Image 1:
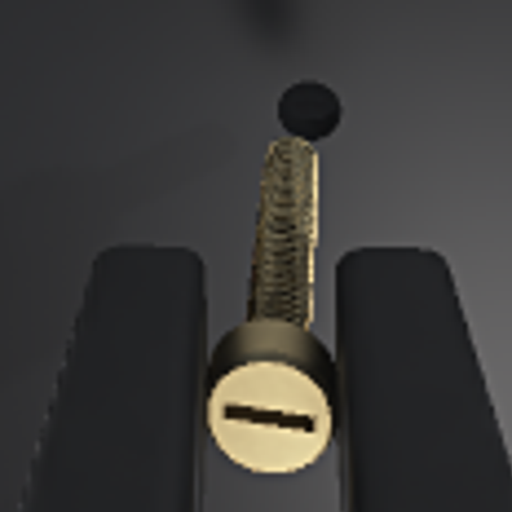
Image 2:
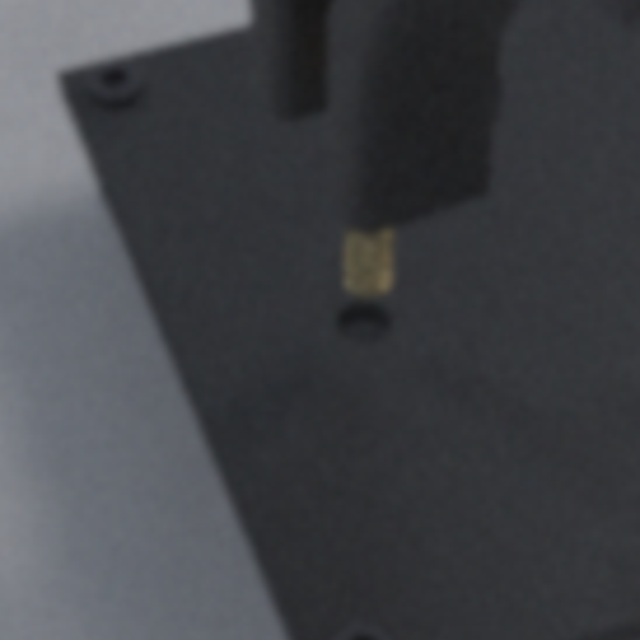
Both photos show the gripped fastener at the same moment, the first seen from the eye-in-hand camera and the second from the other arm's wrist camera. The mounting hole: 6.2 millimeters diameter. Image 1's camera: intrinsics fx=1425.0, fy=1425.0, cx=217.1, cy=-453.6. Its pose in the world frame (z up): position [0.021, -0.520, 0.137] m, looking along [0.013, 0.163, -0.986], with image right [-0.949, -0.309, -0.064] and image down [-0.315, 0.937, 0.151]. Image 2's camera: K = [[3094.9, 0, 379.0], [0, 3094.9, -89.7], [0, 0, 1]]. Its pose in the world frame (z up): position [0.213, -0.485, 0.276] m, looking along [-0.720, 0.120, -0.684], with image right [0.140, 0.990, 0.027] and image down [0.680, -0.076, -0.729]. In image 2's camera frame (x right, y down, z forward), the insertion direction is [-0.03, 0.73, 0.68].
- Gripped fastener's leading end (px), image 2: [367, 280]
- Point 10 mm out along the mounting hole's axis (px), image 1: [309, 171]
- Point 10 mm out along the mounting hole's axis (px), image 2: [366, 263]
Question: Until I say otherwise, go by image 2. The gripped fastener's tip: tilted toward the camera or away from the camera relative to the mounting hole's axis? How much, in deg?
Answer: 2° away
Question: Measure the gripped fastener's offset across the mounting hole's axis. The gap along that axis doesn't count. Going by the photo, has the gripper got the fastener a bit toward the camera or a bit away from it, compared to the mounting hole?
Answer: A bit toward the camera, 1.7 mm.
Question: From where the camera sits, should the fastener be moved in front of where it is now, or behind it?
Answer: behind
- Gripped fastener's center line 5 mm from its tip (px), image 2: [369, 251]
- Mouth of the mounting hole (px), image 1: [309, 111]
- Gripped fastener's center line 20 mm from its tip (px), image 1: [278, 307]
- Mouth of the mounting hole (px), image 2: [363, 322]
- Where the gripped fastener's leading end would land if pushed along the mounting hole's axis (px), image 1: [292, 105]
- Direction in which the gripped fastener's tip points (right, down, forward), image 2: [-0.04, 0.71, 0.71]
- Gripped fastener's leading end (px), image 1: [291, 159]
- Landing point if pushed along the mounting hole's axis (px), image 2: [365, 334]
